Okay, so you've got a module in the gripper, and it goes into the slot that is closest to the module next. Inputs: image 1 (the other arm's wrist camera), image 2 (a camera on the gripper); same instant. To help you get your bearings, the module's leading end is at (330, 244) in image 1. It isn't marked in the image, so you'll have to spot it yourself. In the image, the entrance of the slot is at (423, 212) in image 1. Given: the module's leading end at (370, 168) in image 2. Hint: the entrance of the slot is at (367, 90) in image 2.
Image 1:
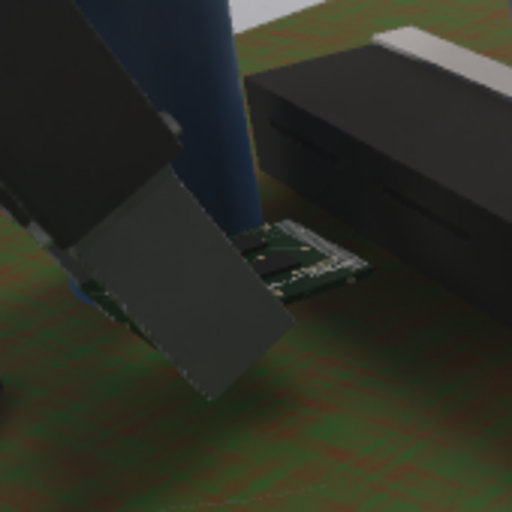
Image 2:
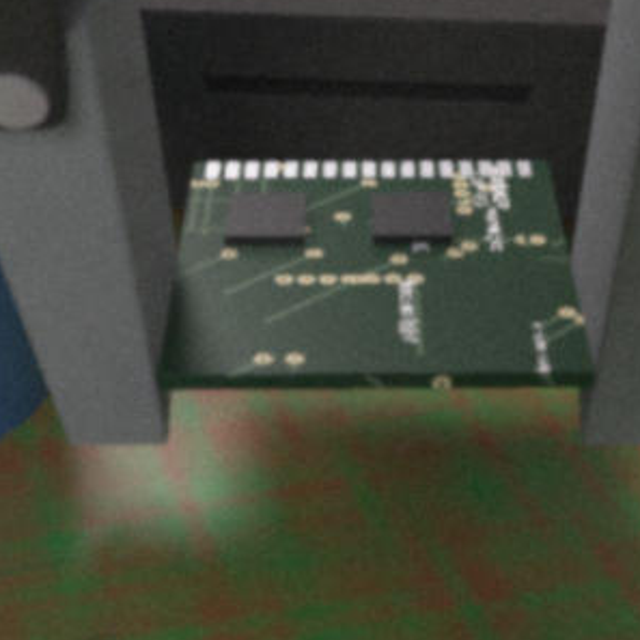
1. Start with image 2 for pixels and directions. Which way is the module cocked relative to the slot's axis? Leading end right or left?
left
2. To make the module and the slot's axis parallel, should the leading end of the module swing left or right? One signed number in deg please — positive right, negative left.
+2.1
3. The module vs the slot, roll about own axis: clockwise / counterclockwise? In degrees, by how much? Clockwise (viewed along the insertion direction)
counterclockwise, 1.5°
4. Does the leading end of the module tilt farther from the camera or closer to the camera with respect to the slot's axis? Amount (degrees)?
farther, 0.4°
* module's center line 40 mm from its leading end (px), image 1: (136, 309)
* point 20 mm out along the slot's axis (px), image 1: (334, 241)
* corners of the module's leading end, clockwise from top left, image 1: (288, 217), (375, 266), (377, 273), (289, 225)
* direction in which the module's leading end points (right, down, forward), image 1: [0.78, -0.30, 0.55]
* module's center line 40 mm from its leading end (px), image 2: (375, 359)
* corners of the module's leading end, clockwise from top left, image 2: (194, 161), (546, 160), (545, 174), (195, 176)
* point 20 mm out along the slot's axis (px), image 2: (361, 162)
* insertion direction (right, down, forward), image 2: [0.02, -0.54, 0.84]
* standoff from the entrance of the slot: 21 mm
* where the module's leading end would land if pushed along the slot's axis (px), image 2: (375, 91)
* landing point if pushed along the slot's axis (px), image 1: (426, 214)
